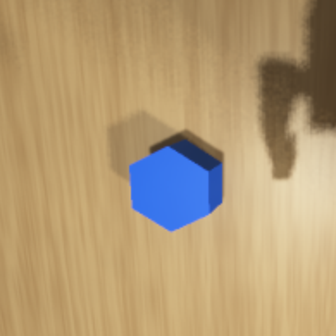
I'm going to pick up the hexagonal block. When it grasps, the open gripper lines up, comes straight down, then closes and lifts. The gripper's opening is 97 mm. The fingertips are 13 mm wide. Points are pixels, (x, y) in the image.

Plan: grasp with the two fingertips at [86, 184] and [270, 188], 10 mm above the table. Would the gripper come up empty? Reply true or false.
false
